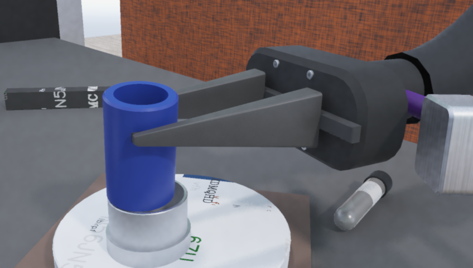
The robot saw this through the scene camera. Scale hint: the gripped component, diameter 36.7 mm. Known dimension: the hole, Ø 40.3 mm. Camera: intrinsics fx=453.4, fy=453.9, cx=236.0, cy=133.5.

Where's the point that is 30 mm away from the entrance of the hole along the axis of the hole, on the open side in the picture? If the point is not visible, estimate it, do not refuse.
(146,143)
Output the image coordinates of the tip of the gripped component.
(141,191)
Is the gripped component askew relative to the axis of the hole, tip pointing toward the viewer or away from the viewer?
away
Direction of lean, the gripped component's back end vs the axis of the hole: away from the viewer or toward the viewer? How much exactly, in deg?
6° toward
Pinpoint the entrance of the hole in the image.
(148,193)
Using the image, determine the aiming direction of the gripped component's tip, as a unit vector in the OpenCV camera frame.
[-0.10, 0.88, 0.46]
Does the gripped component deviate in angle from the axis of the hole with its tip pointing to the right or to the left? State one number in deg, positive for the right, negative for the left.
-2
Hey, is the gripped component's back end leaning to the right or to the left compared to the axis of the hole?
right
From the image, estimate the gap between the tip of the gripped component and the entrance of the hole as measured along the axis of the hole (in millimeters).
2.2
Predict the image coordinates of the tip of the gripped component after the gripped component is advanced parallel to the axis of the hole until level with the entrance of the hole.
(141,194)
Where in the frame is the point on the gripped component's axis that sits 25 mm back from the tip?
(141,151)
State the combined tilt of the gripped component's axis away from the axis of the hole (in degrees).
6
